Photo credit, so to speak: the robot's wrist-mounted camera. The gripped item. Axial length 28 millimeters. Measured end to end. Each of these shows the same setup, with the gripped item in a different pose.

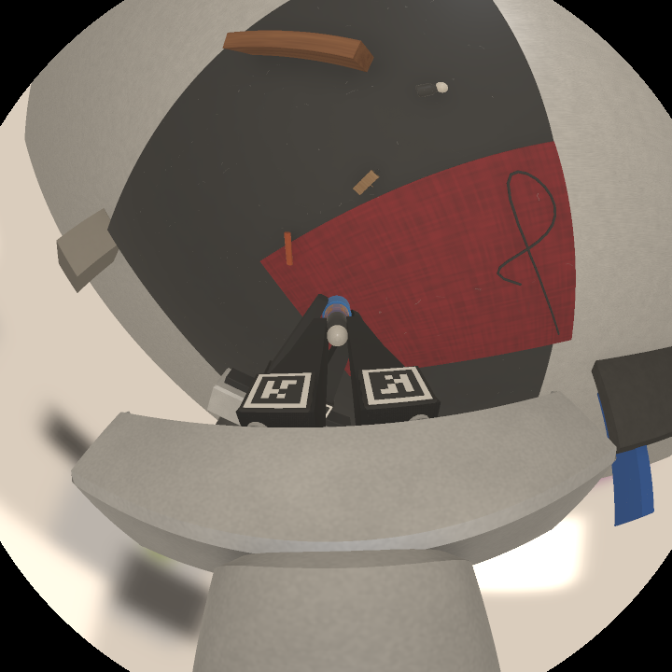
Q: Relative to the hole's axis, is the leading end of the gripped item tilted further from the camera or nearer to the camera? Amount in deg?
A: 0 degrees
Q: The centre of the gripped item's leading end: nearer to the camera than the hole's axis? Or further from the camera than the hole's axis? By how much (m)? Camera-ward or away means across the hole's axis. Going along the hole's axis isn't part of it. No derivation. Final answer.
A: 0.0000 m
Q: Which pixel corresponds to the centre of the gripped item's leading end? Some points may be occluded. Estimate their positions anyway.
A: (336, 321)
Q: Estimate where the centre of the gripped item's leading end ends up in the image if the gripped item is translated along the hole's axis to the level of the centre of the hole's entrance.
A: (336, 319)

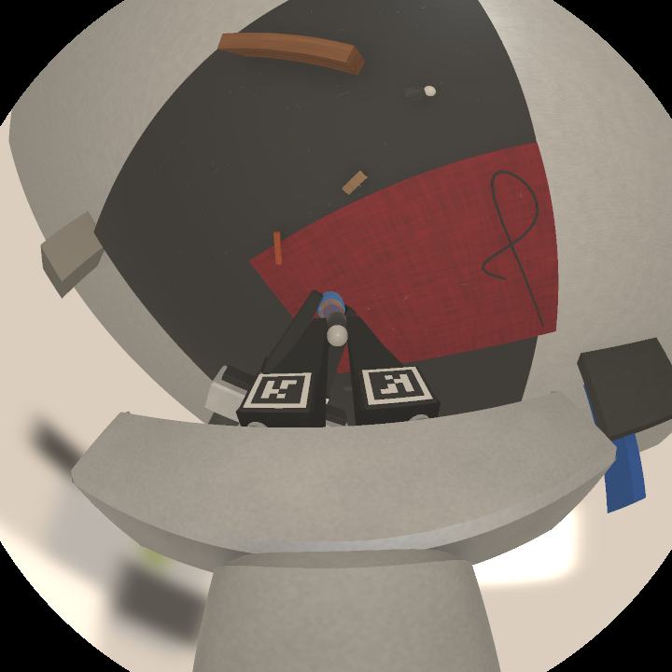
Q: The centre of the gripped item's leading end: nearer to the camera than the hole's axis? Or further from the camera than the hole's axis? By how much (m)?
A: Further, 0.0018 m
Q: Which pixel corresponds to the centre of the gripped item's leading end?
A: (337, 321)
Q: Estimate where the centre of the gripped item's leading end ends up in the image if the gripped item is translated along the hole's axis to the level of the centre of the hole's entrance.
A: (335, 315)

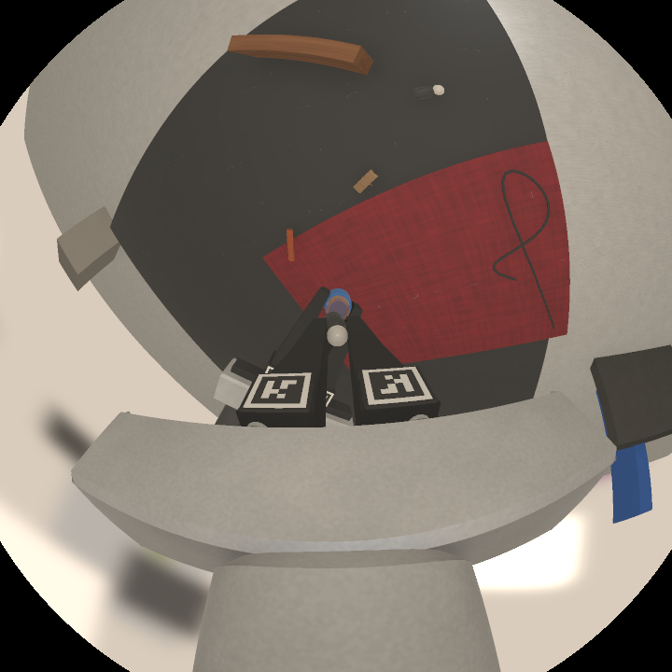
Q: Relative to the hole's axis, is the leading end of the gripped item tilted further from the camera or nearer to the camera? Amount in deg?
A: 0 degrees
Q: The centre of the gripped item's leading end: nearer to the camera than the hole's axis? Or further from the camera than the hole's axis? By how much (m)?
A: Further, 0.0021 m
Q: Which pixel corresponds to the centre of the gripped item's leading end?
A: (333, 320)
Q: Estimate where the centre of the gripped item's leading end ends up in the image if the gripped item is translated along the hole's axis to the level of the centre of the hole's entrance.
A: (333, 313)

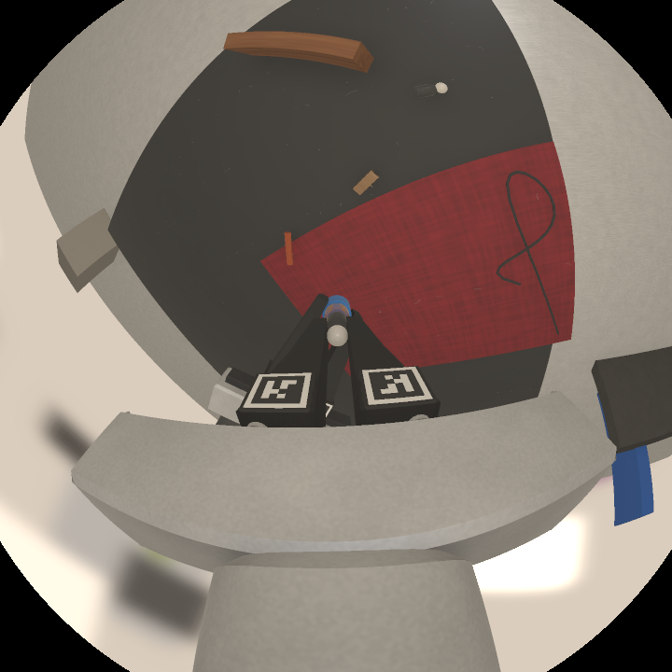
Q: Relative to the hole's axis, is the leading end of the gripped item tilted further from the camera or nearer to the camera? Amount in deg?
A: 0 degrees
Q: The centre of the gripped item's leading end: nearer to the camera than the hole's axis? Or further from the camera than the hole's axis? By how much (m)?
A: 0.0000 m
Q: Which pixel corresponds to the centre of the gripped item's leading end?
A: (337, 321)
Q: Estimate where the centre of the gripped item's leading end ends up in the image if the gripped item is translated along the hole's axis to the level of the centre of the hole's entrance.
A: (337, 318)

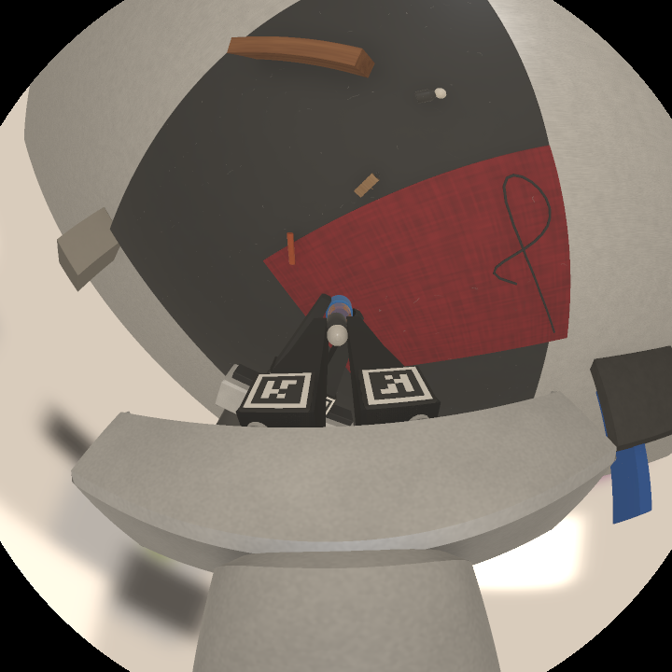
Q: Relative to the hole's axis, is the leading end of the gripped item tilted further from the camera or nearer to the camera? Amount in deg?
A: Further, 2 degrees
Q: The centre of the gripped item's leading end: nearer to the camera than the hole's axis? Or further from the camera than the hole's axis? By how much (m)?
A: Nearer, 0.0018 m
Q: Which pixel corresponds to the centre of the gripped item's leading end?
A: (336, 321)
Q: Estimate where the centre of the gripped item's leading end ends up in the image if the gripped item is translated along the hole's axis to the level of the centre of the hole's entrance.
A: (336, 315)

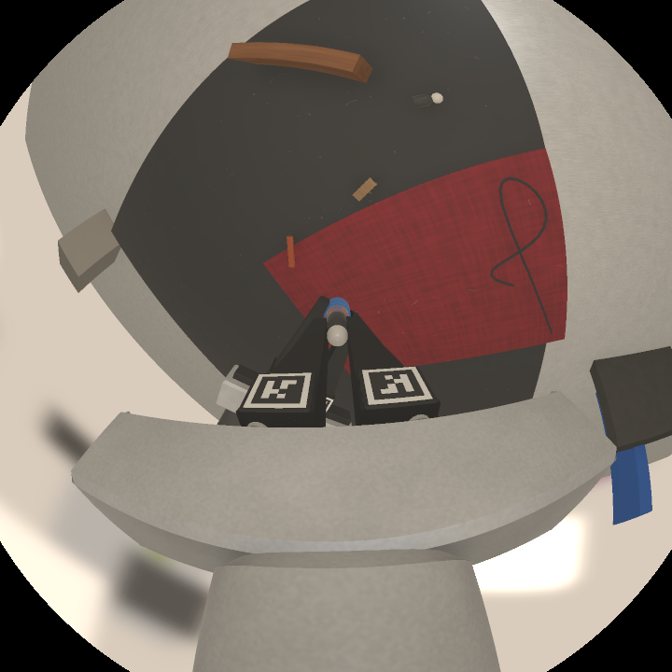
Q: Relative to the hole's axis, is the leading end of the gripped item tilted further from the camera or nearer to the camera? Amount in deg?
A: 0 degrees
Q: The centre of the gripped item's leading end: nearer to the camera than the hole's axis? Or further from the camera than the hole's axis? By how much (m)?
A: Nearer, 0.0047 m
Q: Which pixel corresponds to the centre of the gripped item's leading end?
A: (337, 321)
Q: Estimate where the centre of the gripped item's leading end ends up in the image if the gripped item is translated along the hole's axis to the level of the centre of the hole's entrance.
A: (336, 312)

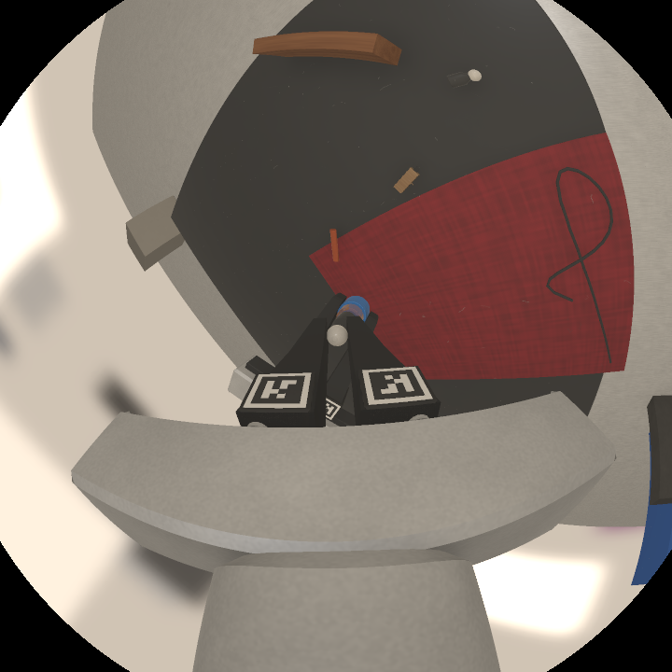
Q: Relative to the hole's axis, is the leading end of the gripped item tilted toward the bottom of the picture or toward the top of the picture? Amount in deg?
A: 0 degrees
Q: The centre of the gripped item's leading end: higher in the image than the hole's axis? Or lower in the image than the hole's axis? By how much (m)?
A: 0.0000 m
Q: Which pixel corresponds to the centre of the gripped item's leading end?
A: (347, 320)
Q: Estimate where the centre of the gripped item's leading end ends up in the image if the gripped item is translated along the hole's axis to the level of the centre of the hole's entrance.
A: (348, 320)
